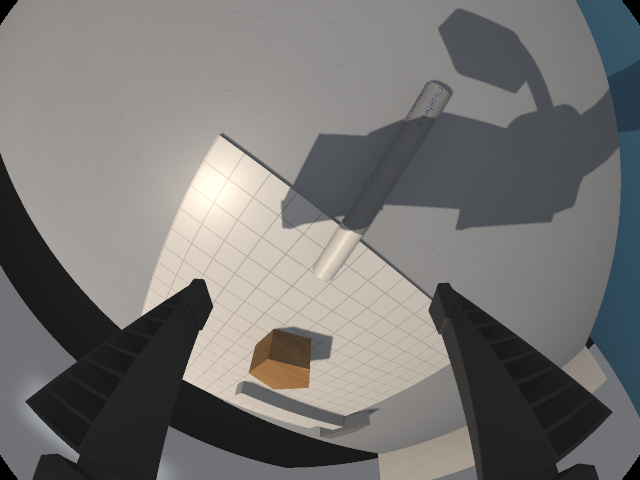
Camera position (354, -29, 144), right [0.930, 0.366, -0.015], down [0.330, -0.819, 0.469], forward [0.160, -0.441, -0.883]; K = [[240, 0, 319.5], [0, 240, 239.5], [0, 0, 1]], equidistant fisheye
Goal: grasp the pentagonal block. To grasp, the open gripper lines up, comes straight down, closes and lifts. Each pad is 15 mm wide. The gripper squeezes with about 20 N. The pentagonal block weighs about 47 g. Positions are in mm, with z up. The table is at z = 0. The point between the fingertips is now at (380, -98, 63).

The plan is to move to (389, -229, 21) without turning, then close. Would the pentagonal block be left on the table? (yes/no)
no

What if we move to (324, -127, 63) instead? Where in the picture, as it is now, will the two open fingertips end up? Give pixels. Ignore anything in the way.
(127, 292) and (303, 311)

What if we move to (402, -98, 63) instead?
(251, 309) and (461, 306)
